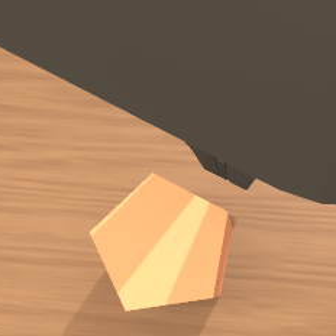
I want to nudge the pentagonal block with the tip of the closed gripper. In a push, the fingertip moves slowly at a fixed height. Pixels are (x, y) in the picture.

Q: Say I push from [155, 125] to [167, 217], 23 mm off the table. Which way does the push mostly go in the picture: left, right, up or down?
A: down

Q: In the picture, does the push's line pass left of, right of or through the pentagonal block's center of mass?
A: Through it

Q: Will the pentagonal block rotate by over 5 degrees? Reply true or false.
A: false
